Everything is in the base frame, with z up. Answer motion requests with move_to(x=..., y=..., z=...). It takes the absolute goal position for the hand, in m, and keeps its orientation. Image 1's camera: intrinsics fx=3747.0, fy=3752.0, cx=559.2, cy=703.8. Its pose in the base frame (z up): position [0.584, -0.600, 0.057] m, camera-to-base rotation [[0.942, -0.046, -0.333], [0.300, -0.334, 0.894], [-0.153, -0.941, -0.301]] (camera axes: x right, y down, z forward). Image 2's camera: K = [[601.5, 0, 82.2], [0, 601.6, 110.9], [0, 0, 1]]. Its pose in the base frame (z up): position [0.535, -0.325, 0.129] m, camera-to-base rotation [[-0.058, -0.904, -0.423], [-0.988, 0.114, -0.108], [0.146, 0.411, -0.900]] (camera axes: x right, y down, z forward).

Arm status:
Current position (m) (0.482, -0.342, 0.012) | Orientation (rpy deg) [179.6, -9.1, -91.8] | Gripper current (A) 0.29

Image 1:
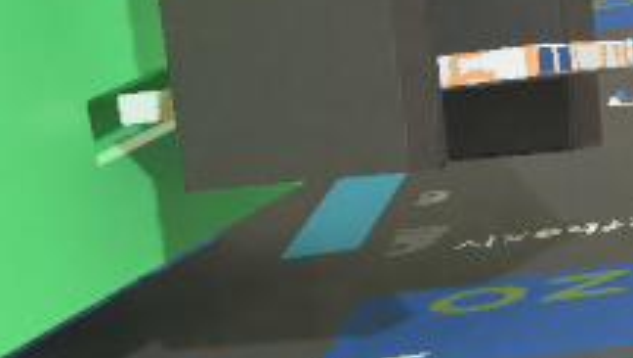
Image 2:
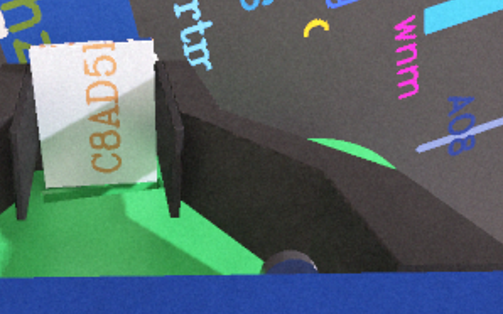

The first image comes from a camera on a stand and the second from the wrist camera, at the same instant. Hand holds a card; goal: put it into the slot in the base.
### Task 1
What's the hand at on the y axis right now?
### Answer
-0.342 m
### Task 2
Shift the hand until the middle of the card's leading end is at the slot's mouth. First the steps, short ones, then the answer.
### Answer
Now at (0.482, -0.342, 0.012)
Move by (-0.001, 0.000, 0.001)
x: 0.482 - 0.001 = 0.481
y: -0.342 + 0.000 = -0.342
z: 0.012 + 0.001 = 0.013
So: move_to(x=0.481, y=-0.342, z=0.013)
